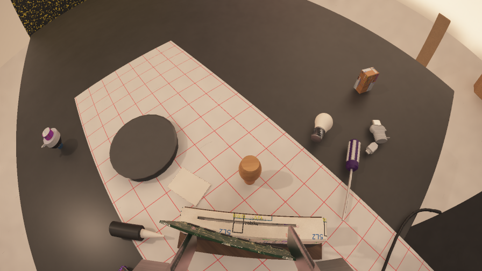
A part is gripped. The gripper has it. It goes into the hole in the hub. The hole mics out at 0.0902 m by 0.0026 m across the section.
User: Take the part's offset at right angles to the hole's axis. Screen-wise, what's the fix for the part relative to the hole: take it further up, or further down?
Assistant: Take it further up on the screen.

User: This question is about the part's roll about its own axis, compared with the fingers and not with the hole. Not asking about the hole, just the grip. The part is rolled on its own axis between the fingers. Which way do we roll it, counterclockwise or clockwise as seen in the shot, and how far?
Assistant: Counterclockwise, 16°

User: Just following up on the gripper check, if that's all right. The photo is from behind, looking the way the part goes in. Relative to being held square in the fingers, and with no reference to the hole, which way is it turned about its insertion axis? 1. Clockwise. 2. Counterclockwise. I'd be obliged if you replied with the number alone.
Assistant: 1

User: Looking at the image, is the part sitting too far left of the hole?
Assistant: Yes

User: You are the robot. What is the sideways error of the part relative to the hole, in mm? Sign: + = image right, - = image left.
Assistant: -12 mm

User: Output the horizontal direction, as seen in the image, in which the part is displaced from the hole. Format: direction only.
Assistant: left

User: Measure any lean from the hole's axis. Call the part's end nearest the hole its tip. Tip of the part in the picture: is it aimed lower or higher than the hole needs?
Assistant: higher

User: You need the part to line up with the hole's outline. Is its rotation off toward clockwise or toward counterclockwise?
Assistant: It's off toward clockwise.

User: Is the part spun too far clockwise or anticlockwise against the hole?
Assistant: clockwise

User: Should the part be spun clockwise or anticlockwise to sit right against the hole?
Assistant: anticlockwise
